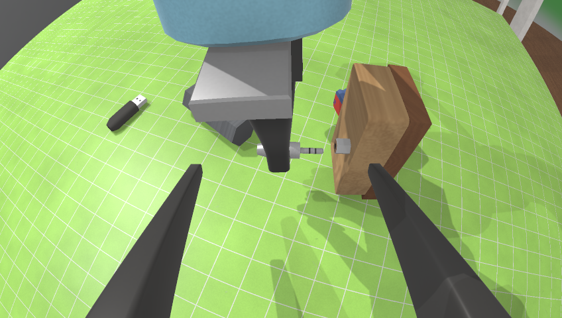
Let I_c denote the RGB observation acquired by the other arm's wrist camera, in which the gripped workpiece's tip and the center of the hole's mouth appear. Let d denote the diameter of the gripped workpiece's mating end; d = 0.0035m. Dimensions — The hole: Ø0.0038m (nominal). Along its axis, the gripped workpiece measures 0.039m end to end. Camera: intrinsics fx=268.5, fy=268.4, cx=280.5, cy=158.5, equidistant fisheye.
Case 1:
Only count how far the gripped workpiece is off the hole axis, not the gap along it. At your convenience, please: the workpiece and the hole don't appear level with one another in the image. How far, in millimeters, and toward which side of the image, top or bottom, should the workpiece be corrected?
Toward the top, 3.3 mm
